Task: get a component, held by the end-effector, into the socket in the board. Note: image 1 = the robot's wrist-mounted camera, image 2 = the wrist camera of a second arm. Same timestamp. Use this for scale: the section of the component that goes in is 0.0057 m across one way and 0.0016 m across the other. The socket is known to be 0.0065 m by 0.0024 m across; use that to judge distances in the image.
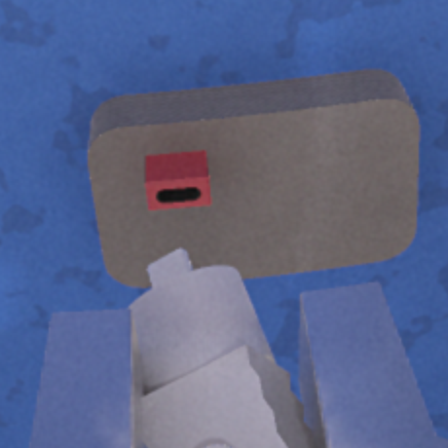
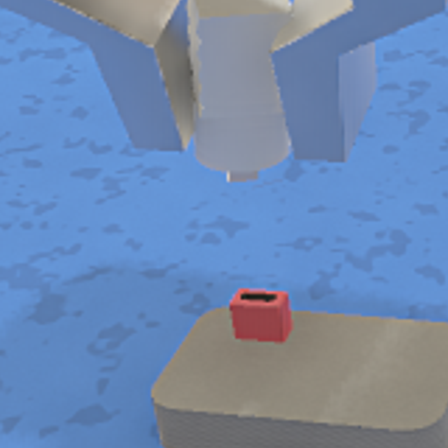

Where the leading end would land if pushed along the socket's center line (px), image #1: [163, 169]
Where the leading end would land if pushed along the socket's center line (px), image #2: [258, 281]
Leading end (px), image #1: [166, 259]
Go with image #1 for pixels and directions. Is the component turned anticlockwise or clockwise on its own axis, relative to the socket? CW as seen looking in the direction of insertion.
Anticlockwise
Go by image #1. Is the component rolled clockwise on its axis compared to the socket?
No
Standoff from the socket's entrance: 21.2 mm
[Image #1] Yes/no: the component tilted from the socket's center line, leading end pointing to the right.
No
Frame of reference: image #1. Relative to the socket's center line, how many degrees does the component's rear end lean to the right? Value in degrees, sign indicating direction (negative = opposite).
+13
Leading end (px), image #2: [242, 178]
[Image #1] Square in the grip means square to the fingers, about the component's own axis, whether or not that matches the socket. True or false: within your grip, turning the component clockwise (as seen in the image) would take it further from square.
False
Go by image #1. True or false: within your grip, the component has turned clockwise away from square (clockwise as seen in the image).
False
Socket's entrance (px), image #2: [258, 296]
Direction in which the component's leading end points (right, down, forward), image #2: [-0.14, 0.61, 0.78]
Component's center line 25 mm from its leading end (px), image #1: [223, 421]
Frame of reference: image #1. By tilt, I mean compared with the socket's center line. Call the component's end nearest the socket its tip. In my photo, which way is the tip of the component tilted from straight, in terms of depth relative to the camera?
Toward the camera
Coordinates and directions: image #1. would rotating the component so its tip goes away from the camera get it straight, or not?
yes
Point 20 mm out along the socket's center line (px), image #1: [183, 280]
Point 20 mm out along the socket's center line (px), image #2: [243, 198]
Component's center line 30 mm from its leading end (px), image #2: [241, 46]
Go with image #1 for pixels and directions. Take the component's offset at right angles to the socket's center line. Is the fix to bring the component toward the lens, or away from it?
Away from the lens, 4.9 mm.
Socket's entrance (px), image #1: [178, 195]
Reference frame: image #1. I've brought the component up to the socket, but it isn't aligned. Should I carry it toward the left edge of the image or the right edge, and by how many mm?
The right edge, 2.0 mm
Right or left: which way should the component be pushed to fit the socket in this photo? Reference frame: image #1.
It should be pushed to the right.
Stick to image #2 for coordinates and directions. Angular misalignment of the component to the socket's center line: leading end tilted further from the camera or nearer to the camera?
Further
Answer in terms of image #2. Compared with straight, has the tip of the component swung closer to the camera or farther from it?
farther
